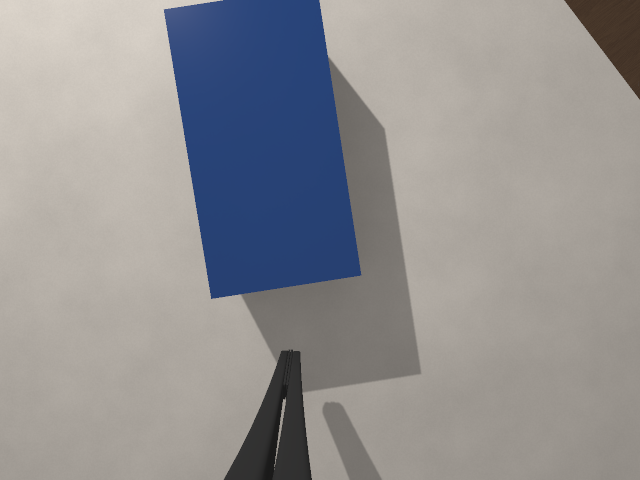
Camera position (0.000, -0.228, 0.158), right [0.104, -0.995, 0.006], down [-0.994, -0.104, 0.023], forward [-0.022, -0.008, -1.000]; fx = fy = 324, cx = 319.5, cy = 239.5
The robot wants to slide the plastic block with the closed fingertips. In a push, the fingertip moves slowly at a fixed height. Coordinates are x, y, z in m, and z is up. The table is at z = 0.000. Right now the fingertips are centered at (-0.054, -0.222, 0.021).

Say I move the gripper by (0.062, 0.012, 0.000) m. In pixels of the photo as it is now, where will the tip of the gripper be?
(276, 206)

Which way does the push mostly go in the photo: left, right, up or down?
up

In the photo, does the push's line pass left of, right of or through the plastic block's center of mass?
Through it

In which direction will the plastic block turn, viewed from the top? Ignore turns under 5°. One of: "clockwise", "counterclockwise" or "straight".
straight

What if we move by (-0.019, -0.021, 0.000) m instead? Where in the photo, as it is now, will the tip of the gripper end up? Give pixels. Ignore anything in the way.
(336, 404)
